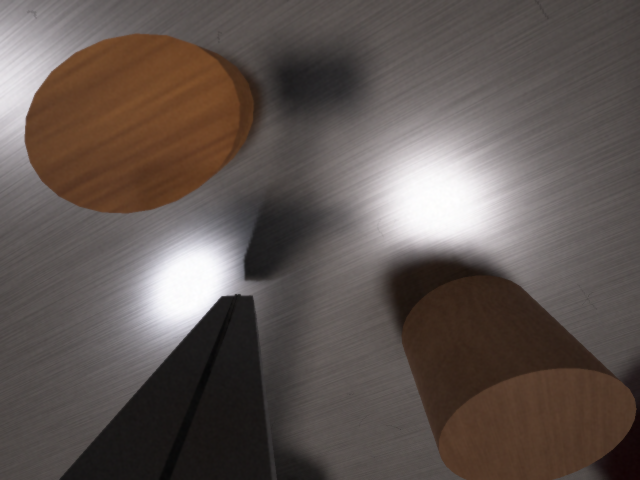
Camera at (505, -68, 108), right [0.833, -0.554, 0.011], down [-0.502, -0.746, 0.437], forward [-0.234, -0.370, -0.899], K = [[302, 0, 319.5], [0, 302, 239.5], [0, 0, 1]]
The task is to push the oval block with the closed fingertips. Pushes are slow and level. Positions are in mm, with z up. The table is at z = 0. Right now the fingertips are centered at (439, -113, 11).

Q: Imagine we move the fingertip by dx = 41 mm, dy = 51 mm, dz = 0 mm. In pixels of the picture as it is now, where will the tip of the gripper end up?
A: (232, 127)

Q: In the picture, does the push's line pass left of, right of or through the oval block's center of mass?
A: Right of it

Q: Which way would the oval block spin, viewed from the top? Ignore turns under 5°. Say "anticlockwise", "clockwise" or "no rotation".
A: anticlockwise
